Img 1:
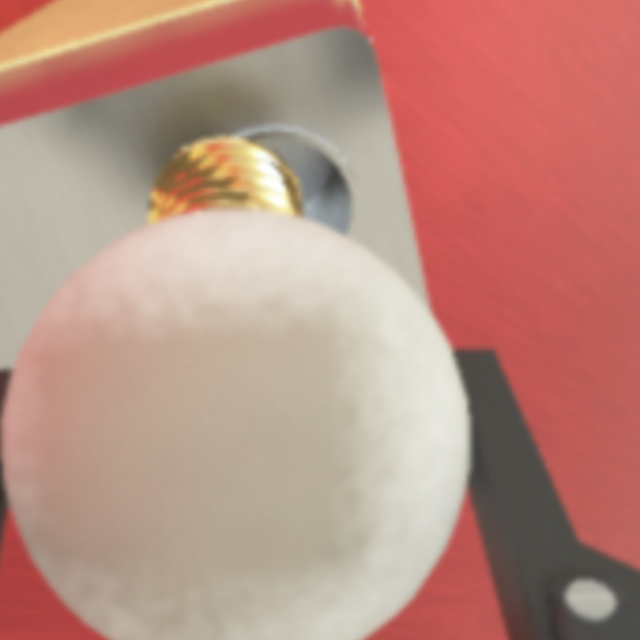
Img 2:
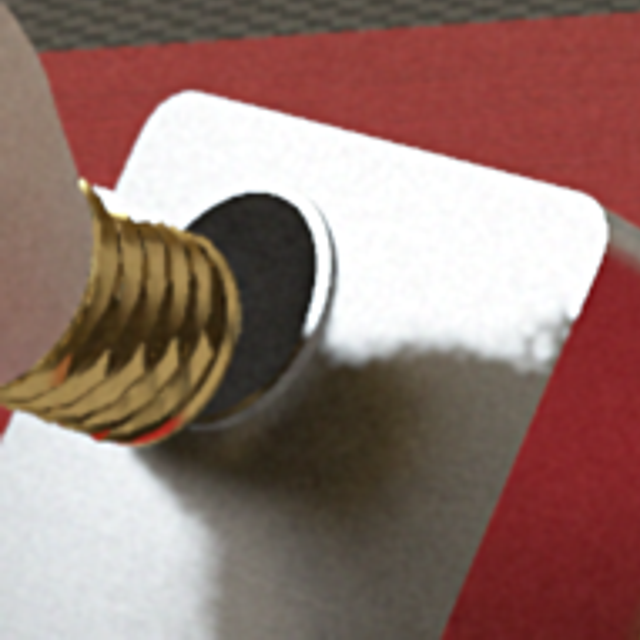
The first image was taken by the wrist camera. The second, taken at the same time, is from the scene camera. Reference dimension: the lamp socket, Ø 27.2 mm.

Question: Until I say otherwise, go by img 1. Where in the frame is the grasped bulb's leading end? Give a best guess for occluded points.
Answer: (225, 205)

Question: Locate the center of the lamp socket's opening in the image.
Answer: (272, 214)

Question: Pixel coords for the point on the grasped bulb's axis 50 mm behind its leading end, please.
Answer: (233, 394)

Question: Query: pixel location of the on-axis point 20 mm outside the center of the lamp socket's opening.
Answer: (281, 271)

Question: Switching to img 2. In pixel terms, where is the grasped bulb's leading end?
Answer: (157, 341)

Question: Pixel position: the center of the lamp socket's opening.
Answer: (226, 300)

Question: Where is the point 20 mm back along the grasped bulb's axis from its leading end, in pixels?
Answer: (36, 291)

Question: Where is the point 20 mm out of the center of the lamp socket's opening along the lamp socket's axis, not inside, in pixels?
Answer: (104, 241)

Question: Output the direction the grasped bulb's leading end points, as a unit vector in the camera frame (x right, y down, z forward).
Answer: [0.47, 0.38, 0.80]

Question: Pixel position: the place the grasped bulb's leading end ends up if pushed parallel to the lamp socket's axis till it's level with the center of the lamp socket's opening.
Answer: (171, 348)

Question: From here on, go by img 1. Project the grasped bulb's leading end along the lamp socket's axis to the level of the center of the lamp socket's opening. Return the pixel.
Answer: (224, 198)

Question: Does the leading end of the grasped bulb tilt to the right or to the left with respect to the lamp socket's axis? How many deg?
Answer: right, 1.3°

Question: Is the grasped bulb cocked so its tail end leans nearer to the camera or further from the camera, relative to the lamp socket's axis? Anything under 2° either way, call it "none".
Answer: further

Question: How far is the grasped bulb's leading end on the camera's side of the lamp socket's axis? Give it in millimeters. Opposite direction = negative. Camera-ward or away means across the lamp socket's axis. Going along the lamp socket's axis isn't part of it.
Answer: 3.9

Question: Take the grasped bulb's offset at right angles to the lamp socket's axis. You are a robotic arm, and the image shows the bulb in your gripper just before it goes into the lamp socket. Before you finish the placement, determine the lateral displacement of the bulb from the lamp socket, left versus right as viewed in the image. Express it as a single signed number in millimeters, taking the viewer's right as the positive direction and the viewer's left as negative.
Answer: -7.7 mm

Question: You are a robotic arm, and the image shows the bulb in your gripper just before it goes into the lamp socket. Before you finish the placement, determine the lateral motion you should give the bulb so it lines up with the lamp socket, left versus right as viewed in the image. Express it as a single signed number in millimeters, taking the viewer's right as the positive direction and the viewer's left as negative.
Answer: +7.7 mm

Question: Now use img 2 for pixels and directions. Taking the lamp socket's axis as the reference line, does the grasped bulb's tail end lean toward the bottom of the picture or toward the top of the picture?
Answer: down

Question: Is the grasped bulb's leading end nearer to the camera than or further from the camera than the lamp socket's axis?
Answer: further
